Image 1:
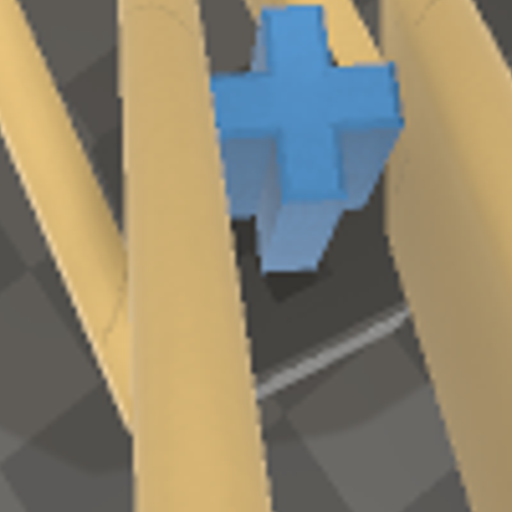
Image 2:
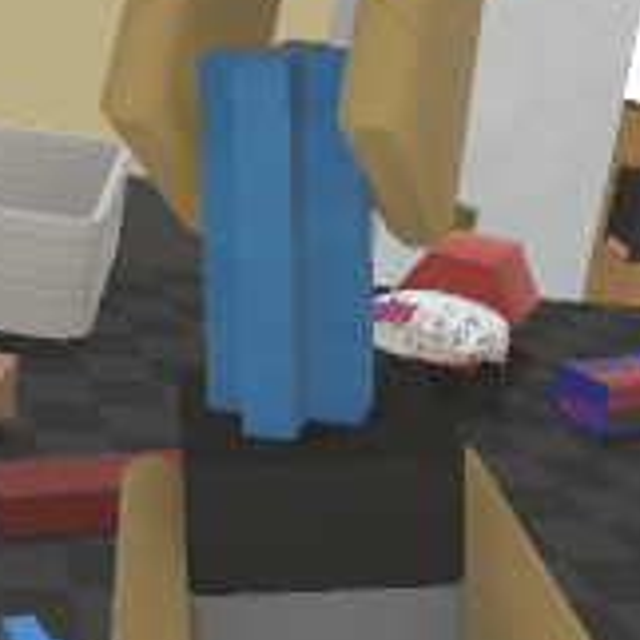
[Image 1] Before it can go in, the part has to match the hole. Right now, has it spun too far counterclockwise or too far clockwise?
clockwise
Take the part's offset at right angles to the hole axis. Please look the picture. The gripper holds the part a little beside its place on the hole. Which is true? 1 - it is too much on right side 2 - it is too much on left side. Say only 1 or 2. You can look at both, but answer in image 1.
1
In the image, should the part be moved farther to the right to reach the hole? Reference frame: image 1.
No
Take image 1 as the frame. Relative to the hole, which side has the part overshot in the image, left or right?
Right
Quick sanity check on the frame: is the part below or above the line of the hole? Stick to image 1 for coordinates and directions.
Above
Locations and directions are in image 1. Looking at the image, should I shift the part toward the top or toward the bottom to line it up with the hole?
Shift it toward the bottom of the image.
